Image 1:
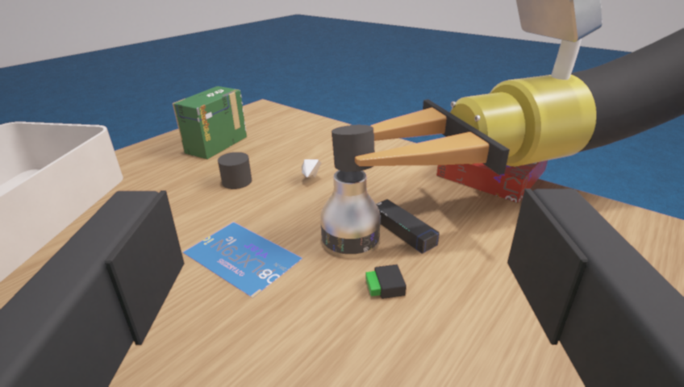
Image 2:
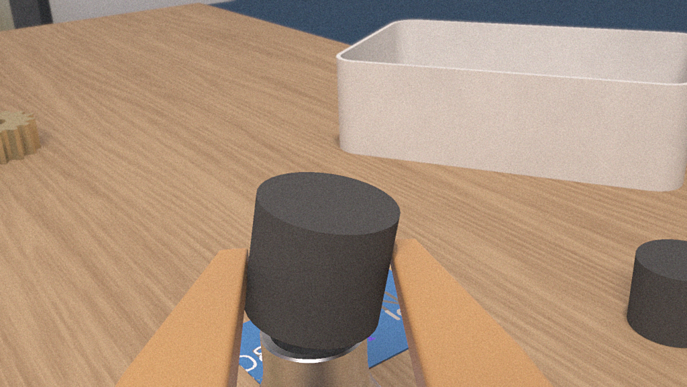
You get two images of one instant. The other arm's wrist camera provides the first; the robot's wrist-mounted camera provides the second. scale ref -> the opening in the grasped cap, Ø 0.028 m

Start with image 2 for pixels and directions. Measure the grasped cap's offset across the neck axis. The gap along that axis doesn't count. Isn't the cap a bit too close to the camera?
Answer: Yes
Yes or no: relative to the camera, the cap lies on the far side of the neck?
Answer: No
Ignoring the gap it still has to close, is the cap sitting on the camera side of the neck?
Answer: Yes
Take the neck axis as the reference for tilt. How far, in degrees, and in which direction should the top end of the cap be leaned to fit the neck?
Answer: 11° to the left
